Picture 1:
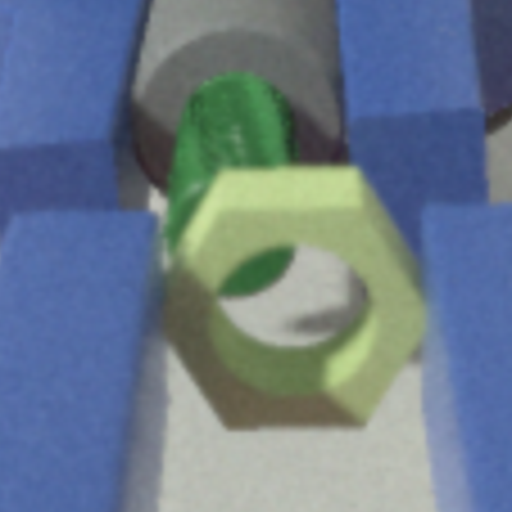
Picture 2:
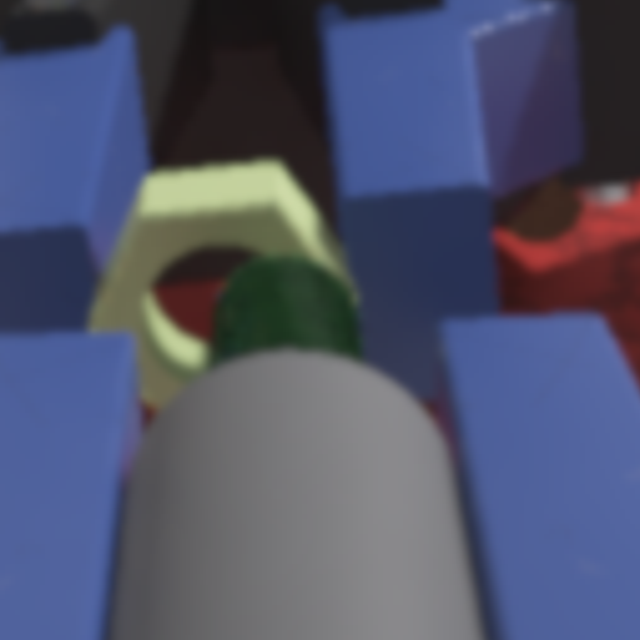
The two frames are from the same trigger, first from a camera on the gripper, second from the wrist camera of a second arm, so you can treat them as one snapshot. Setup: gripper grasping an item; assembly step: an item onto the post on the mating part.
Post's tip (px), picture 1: [231, 239]
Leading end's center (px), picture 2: [222, 319]
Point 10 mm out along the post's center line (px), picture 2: [282, 256]
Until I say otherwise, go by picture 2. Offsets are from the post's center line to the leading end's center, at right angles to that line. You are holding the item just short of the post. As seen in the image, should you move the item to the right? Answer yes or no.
Yes
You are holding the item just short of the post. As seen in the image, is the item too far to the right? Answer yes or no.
No
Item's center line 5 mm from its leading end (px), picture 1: [292, 308]
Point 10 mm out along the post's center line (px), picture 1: [227, 303]
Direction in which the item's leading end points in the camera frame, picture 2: [-0.03, 0.36, -0.93]
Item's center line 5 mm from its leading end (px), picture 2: [223, 286]
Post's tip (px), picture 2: [284, 320]
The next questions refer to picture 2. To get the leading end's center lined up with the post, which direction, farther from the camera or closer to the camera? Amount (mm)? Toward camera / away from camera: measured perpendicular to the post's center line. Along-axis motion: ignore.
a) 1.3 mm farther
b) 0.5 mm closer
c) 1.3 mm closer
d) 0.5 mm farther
c
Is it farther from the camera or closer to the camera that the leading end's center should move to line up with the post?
Closer
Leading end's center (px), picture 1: [291, 275]
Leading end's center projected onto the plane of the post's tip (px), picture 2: [221, 342]
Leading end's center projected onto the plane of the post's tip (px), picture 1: [291, 253]
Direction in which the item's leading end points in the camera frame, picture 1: [0.09, -0.34, 0.94]
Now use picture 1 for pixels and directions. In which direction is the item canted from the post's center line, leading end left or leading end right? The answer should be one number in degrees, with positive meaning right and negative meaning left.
0
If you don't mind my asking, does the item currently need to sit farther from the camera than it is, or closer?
closer
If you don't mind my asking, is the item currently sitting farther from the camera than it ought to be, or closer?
farther
